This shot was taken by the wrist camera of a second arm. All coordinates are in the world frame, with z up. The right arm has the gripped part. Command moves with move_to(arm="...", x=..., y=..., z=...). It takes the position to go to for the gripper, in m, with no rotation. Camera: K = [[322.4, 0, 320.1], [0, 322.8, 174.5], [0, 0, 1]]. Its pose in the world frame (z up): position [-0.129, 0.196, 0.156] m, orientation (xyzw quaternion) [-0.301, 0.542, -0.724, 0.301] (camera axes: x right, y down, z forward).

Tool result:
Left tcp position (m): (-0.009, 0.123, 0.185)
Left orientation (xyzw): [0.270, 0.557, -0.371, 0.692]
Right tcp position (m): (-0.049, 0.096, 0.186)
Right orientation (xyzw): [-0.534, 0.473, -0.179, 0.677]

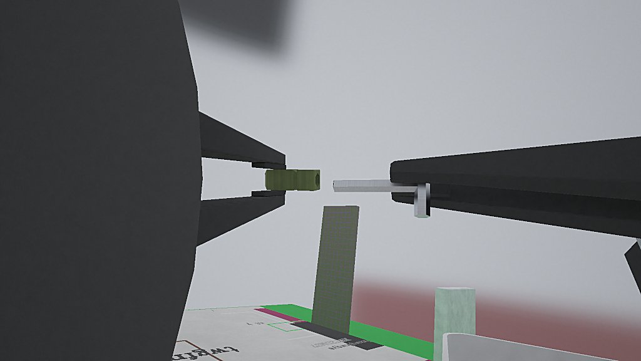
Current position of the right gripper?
(-0.049, 0.096, 0.186)

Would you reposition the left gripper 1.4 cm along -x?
move_to(arm="left", x=-0.023, y=0.123, z=0.185)

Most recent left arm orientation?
[0.270, 0.557, -0.371, 0.692]
